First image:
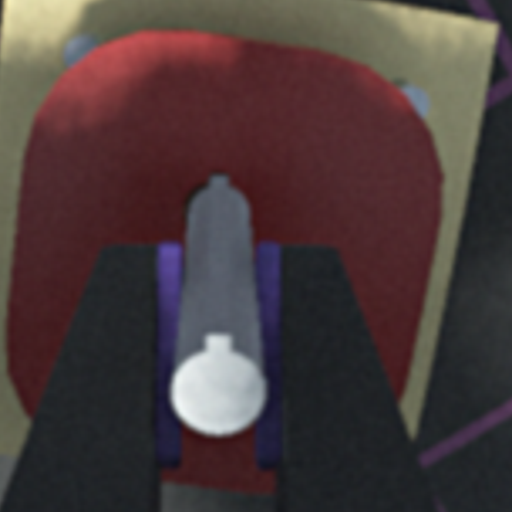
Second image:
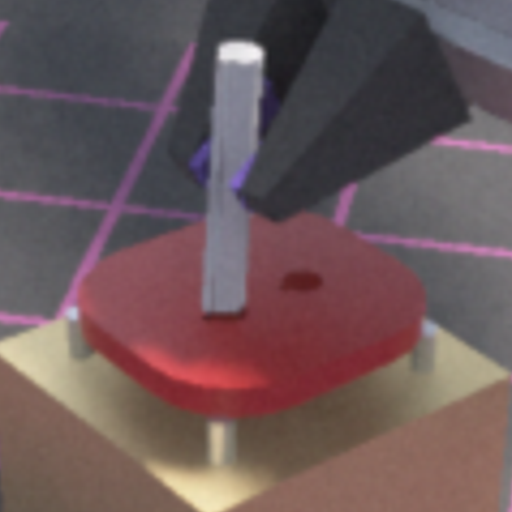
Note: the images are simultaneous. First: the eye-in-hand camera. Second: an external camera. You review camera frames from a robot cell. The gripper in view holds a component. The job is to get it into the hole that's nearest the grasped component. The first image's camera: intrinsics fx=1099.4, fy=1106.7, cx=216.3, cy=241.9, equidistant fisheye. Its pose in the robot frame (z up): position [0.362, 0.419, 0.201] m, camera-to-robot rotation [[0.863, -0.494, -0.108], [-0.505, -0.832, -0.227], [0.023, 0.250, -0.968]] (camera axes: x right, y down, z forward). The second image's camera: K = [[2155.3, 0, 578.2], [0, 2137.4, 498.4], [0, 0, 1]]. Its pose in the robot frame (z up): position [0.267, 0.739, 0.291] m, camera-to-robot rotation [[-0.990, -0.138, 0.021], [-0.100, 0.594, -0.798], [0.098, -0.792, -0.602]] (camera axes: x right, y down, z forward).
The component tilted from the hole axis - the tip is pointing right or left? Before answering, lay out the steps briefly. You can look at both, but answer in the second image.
Tip at [224, 301]
50 mm back along its center line: [239, 65]
If it were straight, that would be at [223, 67]
The difference has a component of 16.1 px right
At about 5.63 px/mm, that's 16.1 / 5.63 = 2.9 mm
Its back end leans asin(2.9 / 50) = 3° that way, so its tip points left
Answer: left
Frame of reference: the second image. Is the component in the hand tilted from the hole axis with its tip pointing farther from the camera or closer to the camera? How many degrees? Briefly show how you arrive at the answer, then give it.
Tip at [224, 301]
50 mm back along its center line: [239, 65]
If it were straight, that would be at [223, 67]
The difference has a component of 2.9 px farther from the camera
At about 2.49 px/mm, that's 2.9 / 2.49 = 1.2 mm
Its back end leans asin(1.2 / 50) = 1° that way, so its tip points closer to the camera
Answer: closer, 1 deg
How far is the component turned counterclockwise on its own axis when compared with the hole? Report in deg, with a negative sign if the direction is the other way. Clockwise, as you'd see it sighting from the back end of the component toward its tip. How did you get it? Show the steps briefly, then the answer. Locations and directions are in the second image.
Across its tip, its midline runs from [209, 294] to [238, 309]
Matched to the hole, that would run from [211, 293] to [236, 310]
So it's rolled about 9° counterclockwise
Answer: 9
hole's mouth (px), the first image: [213, 211]
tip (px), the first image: [219, 214]
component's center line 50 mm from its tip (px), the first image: [218, 378]
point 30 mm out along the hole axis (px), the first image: [219, 276]
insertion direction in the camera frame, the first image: [-0.02, -0.25, 0.97]
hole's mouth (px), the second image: [226, 311]
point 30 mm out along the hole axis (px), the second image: [226, 175]
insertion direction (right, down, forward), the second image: [-0.10, 0.79, 0.60]
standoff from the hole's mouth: 1.9 mm
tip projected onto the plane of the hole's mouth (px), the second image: [224, 310]
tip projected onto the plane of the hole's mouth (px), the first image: [218, 211]
